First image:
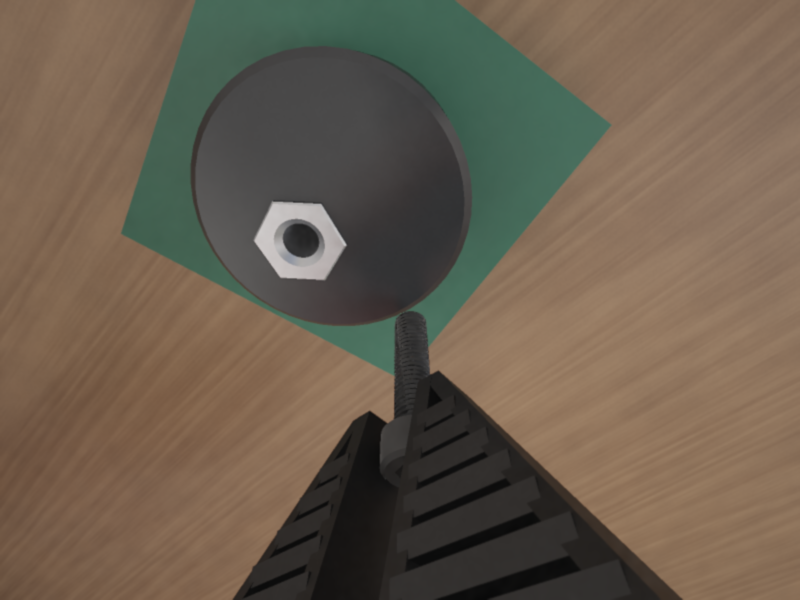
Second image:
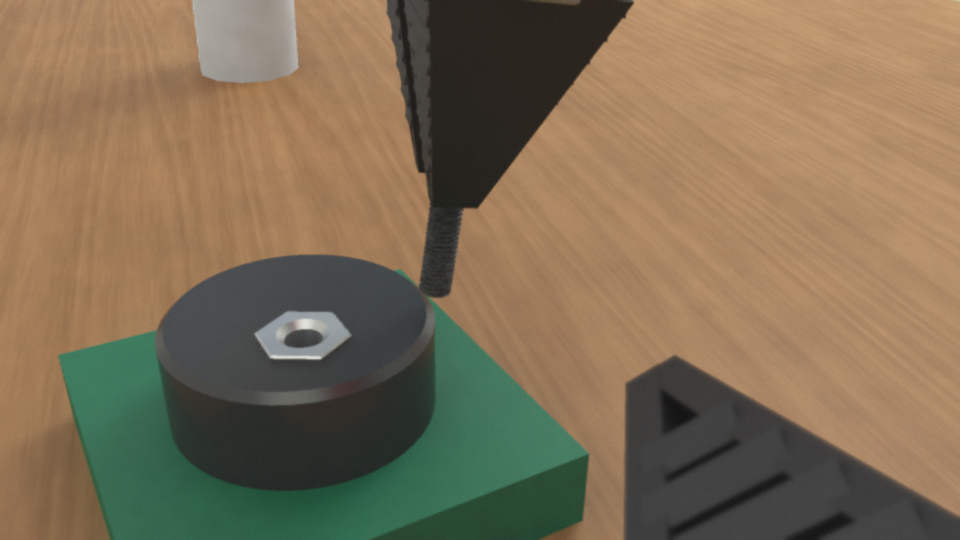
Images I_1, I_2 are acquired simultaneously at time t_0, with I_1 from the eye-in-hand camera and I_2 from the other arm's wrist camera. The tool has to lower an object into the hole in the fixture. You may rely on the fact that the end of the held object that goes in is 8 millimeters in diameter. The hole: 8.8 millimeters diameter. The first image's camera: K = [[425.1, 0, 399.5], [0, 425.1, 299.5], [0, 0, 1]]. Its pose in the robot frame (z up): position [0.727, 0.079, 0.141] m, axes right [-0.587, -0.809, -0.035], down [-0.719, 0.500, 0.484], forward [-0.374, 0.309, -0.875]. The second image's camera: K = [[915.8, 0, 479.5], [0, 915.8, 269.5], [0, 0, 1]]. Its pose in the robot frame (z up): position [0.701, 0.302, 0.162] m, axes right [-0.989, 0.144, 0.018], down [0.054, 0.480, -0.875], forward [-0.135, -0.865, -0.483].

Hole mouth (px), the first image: (299, 243)
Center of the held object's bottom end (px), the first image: (410, 322)
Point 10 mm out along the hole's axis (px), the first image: (288, 260)
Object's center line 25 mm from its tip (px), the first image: (413, 401)
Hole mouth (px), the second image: (302, 333)
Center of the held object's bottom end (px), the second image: (434, 289)
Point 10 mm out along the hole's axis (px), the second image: (299, 295)
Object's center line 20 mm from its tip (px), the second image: (445, 216)
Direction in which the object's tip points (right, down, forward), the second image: [-0.15, 0.85, 0.50]
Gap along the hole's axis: 3.5 mm
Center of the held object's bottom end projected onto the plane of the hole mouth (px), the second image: (434, 302)
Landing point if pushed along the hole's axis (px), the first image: (410, 315)
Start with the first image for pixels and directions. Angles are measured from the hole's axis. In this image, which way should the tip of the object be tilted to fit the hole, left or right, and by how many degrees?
Right, 4 degrees
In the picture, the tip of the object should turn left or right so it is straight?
right
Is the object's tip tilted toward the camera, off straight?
Yes.
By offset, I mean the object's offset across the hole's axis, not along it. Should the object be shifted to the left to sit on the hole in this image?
Yes
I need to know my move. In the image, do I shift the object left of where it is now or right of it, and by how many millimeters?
Left of it, 30.9 mm
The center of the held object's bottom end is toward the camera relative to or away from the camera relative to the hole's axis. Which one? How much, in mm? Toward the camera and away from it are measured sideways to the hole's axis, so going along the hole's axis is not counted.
Away, 10.9 mm
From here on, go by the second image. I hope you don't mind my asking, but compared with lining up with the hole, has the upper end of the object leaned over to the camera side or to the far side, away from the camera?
Camera side
